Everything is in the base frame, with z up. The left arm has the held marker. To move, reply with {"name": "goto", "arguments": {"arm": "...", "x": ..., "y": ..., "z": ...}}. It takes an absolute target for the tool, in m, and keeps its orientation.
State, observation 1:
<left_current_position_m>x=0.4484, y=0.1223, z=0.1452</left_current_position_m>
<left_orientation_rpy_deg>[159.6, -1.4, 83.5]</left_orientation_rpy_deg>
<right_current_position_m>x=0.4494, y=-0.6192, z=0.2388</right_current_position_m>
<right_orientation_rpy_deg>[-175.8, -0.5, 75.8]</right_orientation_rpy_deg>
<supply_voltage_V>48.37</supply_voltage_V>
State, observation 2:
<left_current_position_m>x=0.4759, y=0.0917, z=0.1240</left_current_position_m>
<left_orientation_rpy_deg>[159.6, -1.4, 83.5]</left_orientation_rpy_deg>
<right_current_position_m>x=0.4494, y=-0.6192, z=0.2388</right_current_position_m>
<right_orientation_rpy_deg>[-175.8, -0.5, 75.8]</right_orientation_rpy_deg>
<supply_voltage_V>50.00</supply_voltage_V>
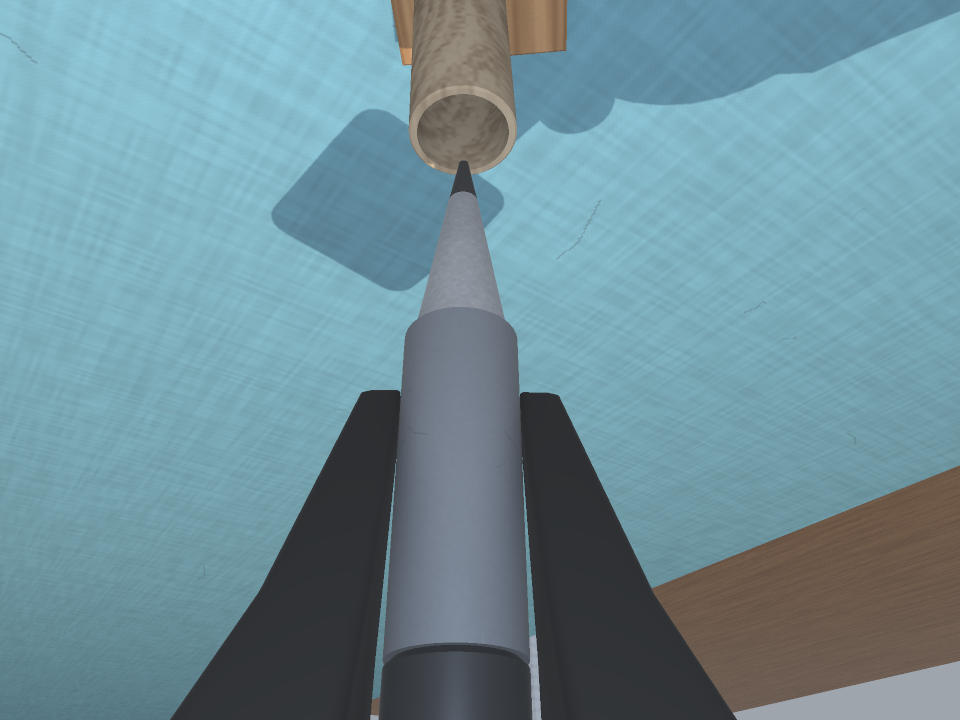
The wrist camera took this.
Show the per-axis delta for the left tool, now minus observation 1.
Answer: x=0.0275, y=-0.0306, z=-0.0212
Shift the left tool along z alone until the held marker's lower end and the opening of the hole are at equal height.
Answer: {"name": "goto", "arguments": {"arm": "left", "x": 0.4759, "y": 0.0917, "z": 0.1149}}
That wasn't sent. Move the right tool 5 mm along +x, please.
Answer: {"name": "goto", "arguments": {"arm": "right", "x": 0.4544, "y": -0.6192, "z": 0.2388}}
